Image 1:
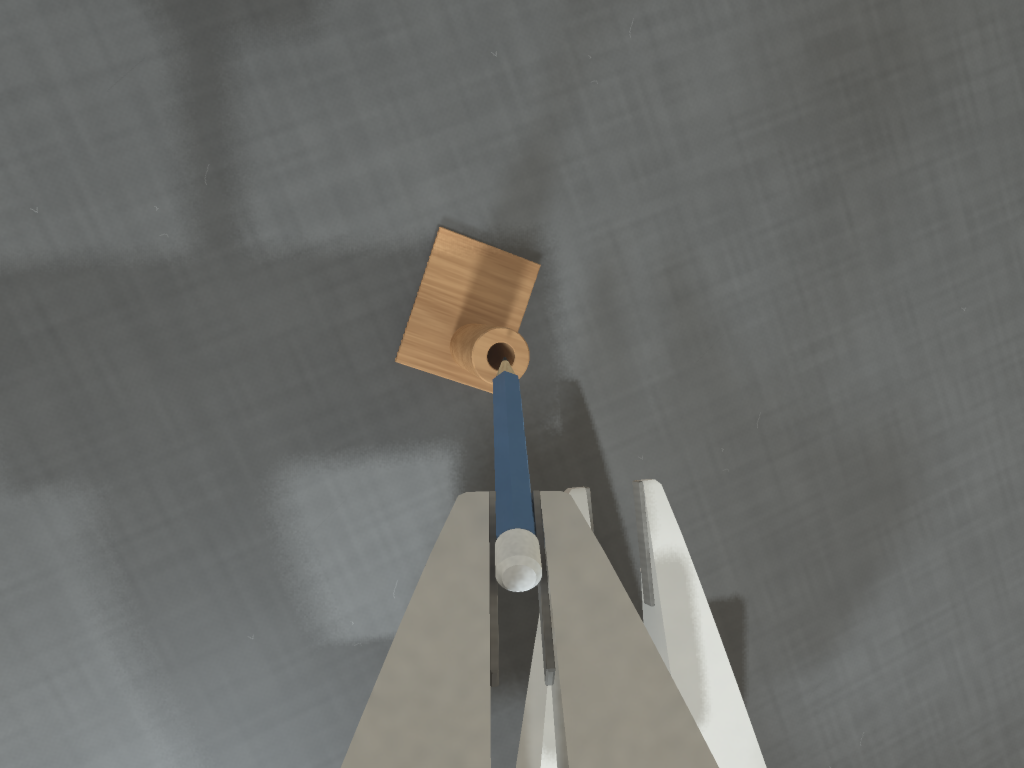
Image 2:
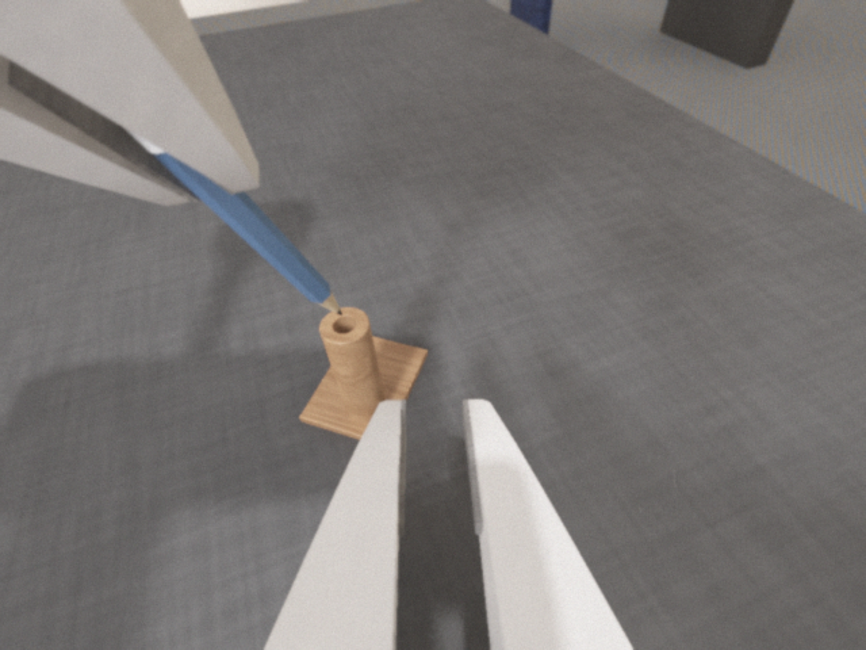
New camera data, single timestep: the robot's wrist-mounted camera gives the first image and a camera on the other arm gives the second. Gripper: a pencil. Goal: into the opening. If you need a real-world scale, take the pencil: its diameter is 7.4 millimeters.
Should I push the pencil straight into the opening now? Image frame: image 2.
Not yet. Swing the pencil's tail end 15 deg right and 16 deg farther from the camera, pivoting on its leading end. Then guide it straight in.
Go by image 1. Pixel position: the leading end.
(504, 358)
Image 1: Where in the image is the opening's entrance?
(501, 356)
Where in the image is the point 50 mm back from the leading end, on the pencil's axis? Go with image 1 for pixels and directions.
(511, 454)
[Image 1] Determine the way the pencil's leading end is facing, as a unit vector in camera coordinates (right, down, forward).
[-0.04, -0.43, 0.90]
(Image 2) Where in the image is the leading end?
(341, 314)
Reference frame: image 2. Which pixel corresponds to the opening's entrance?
(344, 324)
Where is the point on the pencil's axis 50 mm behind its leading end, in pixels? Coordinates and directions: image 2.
(256, 229)
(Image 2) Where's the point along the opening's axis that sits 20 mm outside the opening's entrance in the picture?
(332, 279)
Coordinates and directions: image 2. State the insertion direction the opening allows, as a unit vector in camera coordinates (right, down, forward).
[0.04, 0.67, 0.74]
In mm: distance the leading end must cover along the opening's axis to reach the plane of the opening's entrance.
5 mm
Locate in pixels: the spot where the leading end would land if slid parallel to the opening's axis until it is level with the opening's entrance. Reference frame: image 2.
(344, 324)
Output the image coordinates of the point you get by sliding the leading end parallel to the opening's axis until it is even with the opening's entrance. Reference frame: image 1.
(501, 356)
